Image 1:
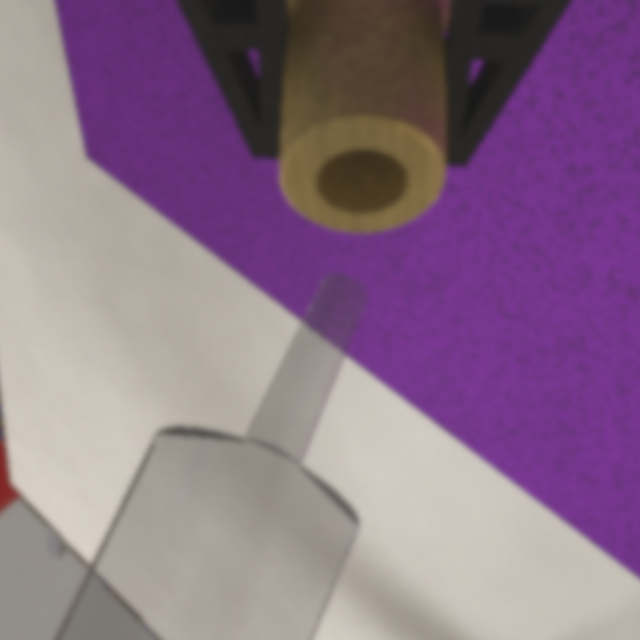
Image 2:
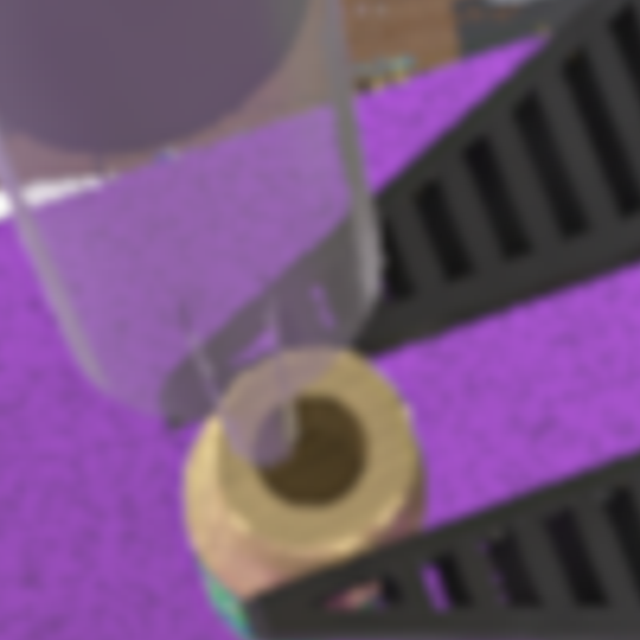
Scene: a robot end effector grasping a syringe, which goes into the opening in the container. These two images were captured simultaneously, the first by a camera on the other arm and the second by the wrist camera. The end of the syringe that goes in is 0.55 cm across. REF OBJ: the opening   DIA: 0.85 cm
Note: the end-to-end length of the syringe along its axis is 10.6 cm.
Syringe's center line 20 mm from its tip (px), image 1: (259, 479)
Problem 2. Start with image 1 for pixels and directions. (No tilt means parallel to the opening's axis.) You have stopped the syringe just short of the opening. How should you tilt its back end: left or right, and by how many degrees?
Right, 20°
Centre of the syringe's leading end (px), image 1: (345, 289)
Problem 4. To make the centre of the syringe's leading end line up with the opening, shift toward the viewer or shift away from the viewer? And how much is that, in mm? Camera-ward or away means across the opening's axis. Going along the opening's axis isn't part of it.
3.1 mm toward
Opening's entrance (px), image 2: (311, 451)
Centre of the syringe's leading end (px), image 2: (263, 435)
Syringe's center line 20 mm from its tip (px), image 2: (218, 282)
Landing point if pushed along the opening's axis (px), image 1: (347, 206)
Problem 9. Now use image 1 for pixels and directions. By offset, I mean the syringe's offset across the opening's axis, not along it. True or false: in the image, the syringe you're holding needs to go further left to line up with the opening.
False
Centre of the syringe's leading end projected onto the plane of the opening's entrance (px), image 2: (264, 453)
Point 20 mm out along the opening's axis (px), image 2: (317, 407)
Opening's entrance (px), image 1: (362, 182)
